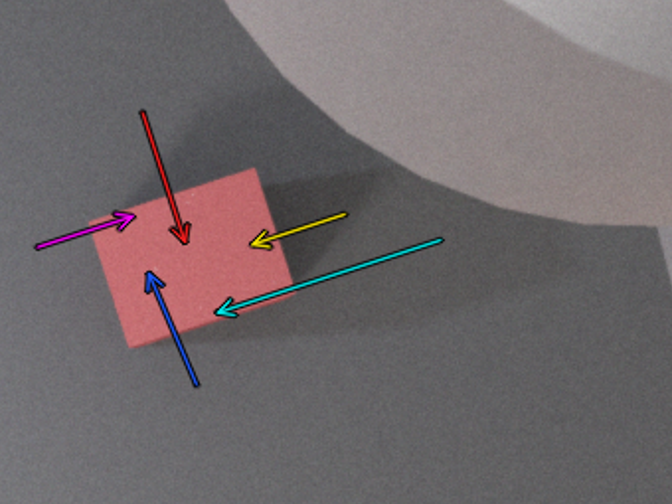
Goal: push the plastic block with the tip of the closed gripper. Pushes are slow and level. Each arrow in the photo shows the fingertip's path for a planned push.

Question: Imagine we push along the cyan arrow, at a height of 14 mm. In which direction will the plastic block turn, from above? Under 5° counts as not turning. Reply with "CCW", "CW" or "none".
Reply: CW
